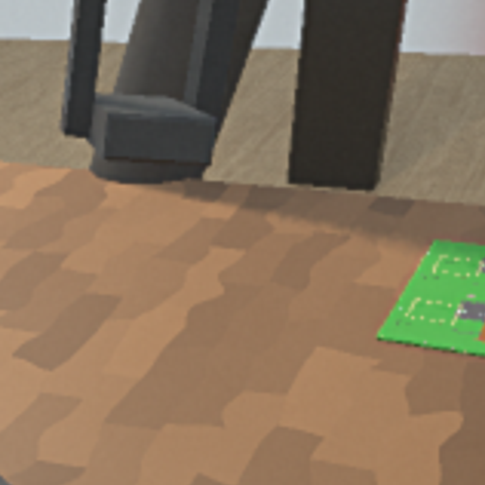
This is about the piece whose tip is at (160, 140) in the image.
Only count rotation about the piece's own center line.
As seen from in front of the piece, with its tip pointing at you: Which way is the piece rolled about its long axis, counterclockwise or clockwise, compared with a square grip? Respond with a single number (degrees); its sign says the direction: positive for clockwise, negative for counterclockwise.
-2
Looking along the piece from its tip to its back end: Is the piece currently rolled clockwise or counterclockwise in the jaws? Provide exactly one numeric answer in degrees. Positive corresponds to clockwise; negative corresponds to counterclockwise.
-2
